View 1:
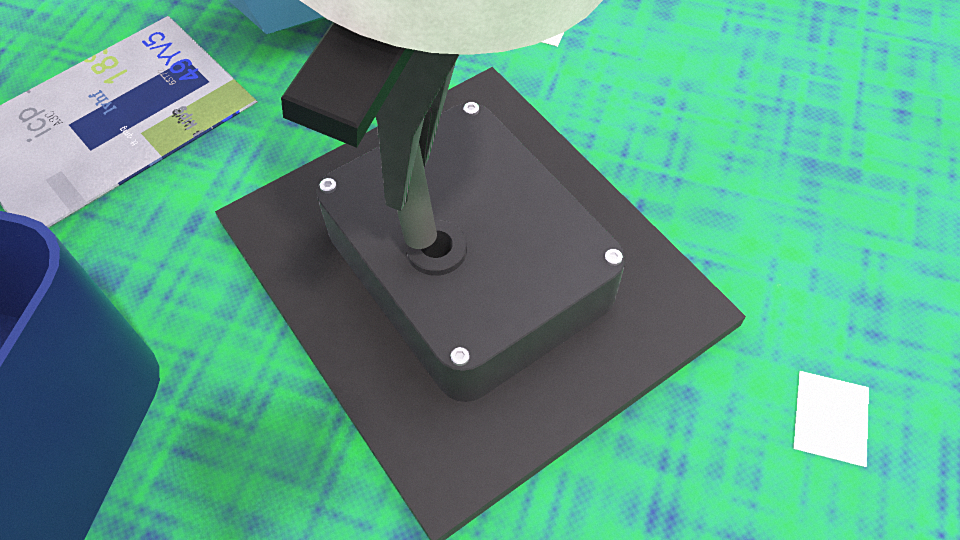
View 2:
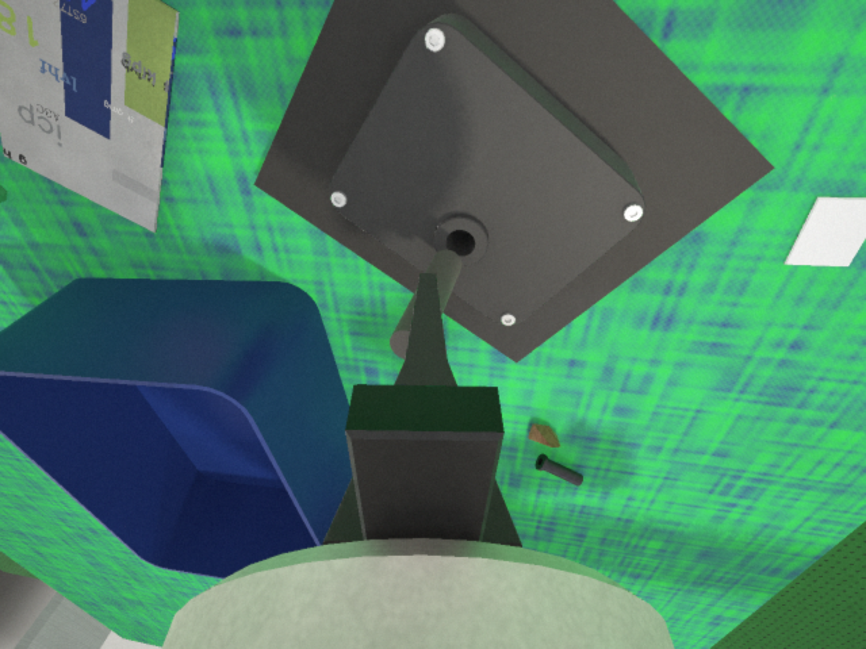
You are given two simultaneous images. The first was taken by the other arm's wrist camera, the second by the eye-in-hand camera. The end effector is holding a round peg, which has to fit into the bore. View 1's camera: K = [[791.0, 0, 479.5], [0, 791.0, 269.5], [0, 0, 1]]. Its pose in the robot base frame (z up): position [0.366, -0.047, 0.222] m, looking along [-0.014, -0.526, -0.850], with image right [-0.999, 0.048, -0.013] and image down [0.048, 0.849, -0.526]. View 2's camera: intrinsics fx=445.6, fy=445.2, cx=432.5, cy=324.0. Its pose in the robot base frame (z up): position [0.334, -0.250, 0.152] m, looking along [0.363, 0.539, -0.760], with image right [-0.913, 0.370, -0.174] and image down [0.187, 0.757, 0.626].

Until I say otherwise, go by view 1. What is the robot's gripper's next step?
Swing the round peg's tail end 3.1° right and 4.1° toward the camera, pivoting on its tip. Move the round peg 4.5 mm right and 1.6 mm away from the camera. Then slide it straight in.
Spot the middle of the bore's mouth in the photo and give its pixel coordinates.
(436, 244)
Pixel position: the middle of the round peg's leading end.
(420, 235)
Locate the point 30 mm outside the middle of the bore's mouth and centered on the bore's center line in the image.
(429, 184)
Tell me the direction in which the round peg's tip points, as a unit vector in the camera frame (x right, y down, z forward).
[0.08, 0.58, 0.81]
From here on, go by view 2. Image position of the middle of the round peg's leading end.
(447, 263)
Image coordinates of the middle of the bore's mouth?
(460, 243)
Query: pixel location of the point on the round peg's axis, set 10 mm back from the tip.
(440, 277)
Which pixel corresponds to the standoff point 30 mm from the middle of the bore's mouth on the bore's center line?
(447, 292)
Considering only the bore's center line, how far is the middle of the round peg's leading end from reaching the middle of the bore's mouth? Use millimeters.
7.9 mm
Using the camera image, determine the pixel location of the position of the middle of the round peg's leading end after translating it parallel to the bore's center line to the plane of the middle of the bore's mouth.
(450, 251)
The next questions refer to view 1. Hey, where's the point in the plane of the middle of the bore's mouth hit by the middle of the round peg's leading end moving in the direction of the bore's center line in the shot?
(422, 250)
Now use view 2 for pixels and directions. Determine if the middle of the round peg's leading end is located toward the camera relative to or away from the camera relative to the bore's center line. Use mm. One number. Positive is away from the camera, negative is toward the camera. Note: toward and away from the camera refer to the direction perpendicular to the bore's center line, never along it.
4.1
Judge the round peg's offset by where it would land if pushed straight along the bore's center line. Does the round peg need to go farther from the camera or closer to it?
Closer to the camera, by 4.1 mm.
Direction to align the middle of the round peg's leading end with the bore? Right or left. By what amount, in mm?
right, 2.5 mm
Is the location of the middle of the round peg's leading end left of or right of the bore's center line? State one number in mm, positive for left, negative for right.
2.5
